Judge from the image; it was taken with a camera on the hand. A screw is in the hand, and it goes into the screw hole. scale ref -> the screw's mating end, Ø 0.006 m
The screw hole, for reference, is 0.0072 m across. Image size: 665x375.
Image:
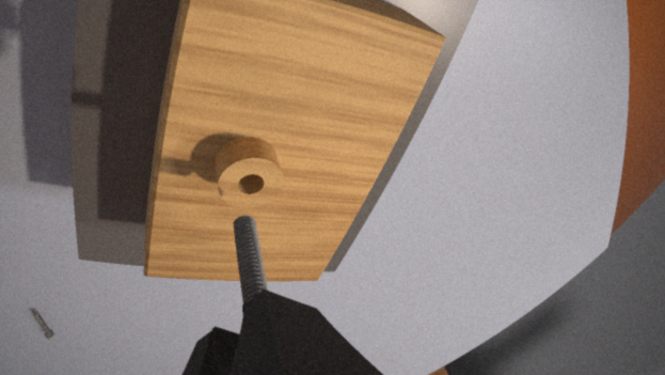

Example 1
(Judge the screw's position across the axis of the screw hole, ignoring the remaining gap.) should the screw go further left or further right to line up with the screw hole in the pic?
further right
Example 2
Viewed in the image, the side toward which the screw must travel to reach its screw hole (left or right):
Right
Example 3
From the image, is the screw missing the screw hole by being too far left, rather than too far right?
Yes
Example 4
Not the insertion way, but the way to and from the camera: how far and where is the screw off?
4 mm too far from the camera
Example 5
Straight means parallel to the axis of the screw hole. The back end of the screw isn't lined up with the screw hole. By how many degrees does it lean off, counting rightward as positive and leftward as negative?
-2.3°
